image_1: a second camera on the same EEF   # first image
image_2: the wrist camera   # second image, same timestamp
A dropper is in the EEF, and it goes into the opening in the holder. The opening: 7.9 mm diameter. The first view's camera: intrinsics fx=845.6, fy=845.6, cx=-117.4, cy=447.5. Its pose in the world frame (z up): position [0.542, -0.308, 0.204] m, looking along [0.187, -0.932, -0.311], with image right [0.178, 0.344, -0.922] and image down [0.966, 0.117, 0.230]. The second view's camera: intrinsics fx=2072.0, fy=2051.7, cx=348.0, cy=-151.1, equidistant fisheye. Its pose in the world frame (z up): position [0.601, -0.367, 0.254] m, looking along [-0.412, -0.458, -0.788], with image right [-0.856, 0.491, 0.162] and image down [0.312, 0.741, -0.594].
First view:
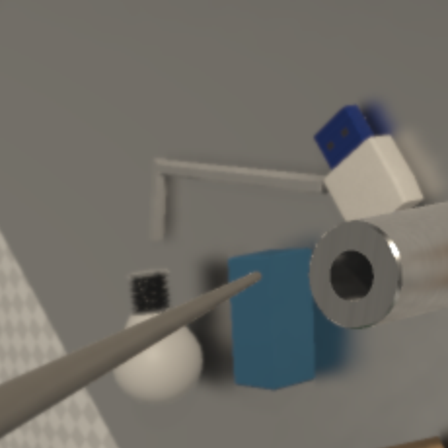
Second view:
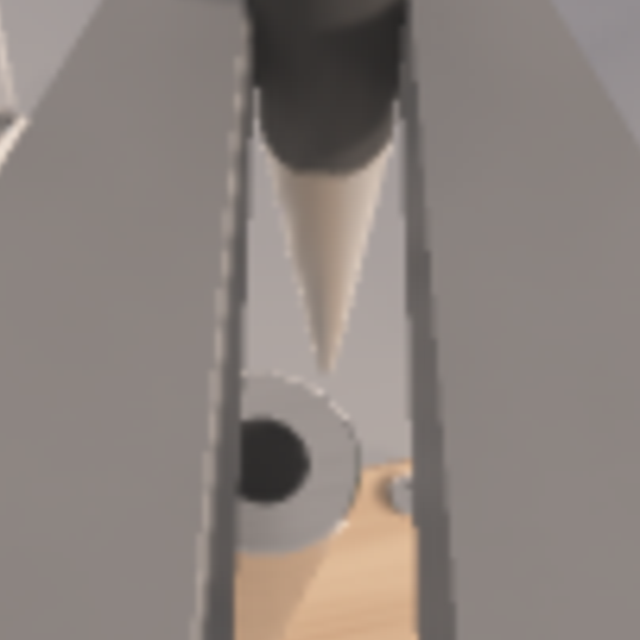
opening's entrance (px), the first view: [351, 276]
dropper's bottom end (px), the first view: [257, 275]
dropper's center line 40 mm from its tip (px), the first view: [48, 385]
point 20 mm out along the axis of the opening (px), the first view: [250, 298]
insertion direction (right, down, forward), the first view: [0.92, -0.23, 0.31]
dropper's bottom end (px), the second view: [325, 364]
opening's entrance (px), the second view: [263, 460]
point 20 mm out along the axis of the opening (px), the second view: [296, 373]
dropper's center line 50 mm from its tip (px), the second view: [326, 147]
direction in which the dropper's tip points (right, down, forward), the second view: [-0.01, 0.47, 0.88]
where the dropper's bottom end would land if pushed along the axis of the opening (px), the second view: [293, 443]
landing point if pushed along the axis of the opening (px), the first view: [348, 256]

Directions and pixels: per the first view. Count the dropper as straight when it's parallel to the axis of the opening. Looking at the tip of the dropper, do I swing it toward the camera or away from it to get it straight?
Toward

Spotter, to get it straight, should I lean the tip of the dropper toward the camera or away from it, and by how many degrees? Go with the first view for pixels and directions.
Toward the camera, 2.3°

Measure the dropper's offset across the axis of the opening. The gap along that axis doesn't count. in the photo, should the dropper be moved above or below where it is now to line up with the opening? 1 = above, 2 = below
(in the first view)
2

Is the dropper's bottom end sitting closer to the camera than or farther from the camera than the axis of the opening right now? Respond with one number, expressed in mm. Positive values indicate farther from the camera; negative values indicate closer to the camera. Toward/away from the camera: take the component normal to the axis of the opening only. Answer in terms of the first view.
0

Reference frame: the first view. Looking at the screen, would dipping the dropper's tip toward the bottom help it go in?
Yes
